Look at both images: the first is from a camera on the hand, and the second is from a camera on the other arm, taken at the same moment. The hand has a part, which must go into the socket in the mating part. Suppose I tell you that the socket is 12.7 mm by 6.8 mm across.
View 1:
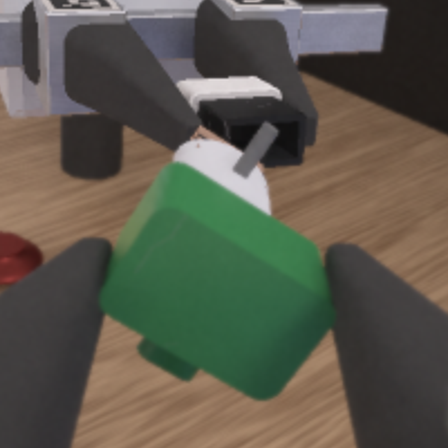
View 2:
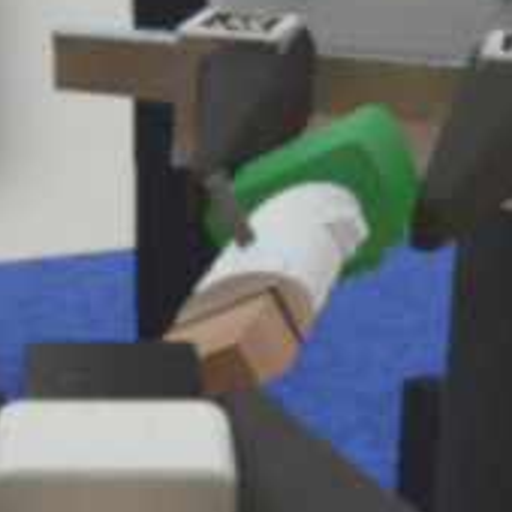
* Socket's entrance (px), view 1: (264, 142)
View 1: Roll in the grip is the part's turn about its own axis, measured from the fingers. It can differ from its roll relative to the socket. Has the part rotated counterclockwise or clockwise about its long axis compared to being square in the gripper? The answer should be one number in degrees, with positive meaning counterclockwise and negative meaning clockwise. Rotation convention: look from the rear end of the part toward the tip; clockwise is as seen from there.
-32
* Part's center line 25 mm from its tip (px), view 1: (220, 205)
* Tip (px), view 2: (208, 378)
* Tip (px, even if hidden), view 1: (221, 155)
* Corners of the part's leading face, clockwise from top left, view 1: (206, 129), (251, 158), (236, 180), (191, 152)
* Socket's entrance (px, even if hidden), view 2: (111, 387)
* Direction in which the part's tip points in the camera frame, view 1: [0.01, -0.36, 0.93]
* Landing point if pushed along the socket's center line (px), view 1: (215, 150)
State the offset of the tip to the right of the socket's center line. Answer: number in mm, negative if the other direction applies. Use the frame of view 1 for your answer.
-9.0
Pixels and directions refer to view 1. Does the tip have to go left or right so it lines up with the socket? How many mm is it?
9.0 mm right
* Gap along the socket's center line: 2.9 mm
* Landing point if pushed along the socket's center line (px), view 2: (210, 393)
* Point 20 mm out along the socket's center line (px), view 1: (315, 178)
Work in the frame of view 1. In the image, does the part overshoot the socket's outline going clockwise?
Yes.
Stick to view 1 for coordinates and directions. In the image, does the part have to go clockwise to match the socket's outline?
No.
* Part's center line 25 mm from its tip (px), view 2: (271, 275)
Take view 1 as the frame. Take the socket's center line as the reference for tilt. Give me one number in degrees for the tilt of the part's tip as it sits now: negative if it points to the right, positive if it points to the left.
-20°
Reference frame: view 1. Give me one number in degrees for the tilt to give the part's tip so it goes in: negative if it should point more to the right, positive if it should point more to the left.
+20°
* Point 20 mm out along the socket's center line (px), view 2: (111, 297)
